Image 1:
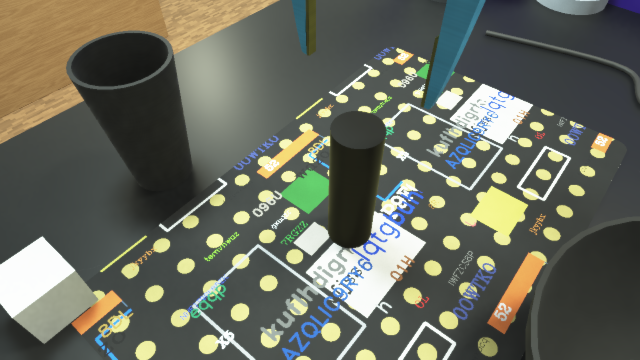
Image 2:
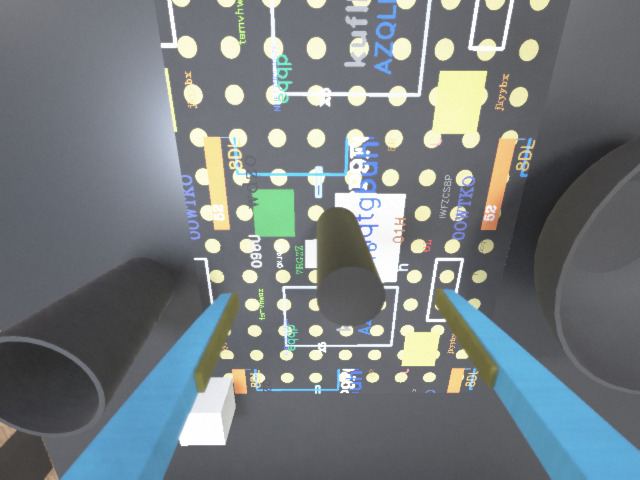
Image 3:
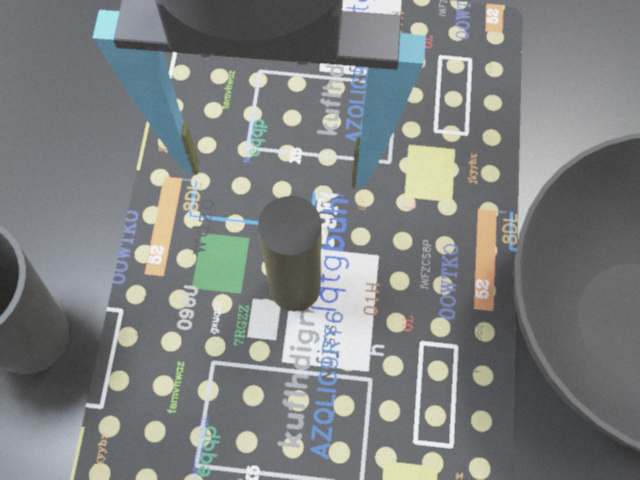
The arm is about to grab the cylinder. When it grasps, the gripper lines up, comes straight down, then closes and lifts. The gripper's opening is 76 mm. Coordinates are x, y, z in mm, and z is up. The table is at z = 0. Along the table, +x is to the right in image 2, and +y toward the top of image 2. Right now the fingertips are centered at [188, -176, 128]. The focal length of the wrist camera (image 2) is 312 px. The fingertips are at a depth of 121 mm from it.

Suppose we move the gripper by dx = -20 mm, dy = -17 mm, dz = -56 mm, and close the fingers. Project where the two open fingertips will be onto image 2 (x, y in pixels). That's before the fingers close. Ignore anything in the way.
[229, 272] and [361, 269]

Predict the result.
A finger hits the cylinder on the way in.
